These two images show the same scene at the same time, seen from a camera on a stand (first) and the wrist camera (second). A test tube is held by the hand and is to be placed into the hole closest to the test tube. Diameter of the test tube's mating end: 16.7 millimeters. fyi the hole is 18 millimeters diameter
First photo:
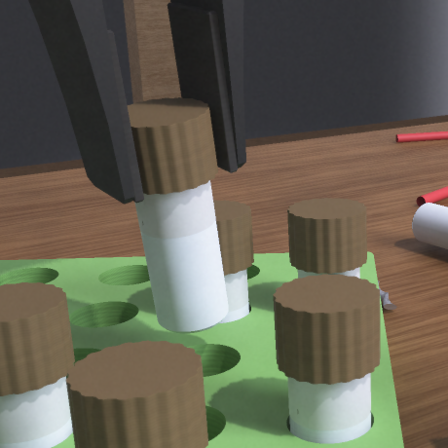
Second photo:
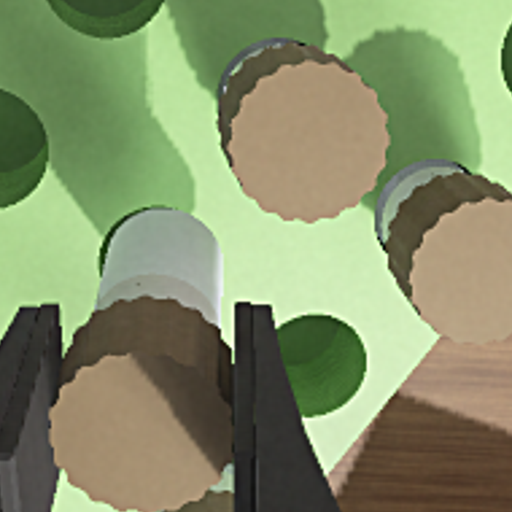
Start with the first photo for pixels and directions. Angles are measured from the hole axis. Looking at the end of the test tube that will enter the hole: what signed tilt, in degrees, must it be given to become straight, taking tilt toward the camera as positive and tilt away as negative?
7°

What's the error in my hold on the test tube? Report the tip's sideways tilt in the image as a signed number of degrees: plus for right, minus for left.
4°

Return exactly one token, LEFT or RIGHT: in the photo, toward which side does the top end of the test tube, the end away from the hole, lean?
LEFT

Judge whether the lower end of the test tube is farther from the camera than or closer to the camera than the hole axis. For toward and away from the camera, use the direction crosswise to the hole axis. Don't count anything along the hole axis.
farther

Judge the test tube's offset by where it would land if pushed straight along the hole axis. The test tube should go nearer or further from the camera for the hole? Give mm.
Nearer, 4 mm.

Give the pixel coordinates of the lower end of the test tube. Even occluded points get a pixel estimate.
(193, 316)

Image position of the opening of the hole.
(202, 360)

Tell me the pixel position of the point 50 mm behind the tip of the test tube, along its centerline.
(159, 113)

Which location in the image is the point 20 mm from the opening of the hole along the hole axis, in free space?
(195, 281)

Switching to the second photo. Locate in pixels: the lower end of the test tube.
(165, 260)

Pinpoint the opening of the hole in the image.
(157, 263)

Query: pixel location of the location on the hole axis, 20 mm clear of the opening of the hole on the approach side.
(166, 308)

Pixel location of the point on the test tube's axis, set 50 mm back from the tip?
(142, 433)

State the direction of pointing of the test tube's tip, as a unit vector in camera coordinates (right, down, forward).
[-0.02, -0.48, 0.88]

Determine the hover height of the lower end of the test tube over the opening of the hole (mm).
10 mm

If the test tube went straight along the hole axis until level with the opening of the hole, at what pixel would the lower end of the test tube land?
(160, 240)

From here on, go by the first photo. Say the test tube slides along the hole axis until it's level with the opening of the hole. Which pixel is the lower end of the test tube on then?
(196, 354)

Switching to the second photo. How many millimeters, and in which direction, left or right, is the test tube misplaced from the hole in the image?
1 mm, right
